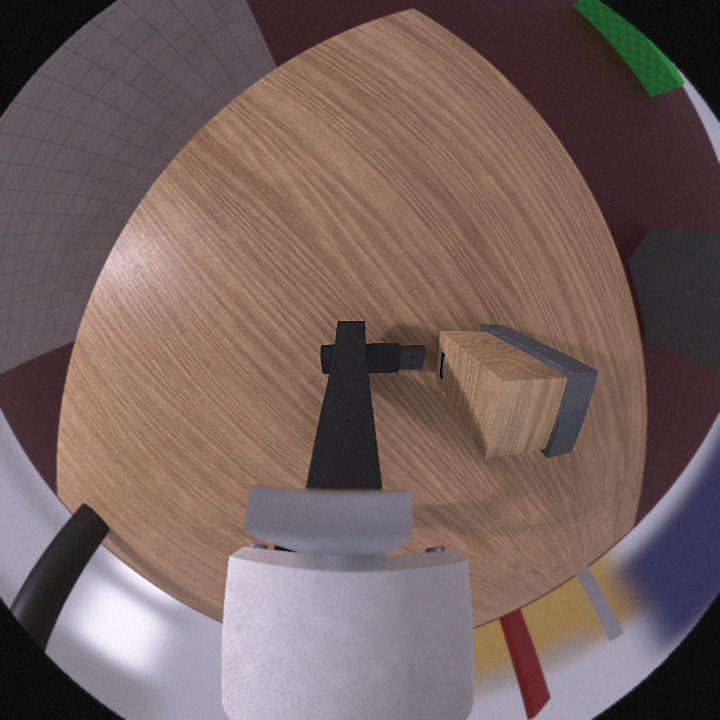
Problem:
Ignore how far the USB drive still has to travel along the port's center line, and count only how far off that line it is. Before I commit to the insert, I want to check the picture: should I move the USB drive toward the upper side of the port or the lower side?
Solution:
Move it toward the lower side in the picture.
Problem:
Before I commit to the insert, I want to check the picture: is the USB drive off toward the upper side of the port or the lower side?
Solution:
It's off toward the upper side in the picture.
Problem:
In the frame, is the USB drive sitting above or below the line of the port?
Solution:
Above
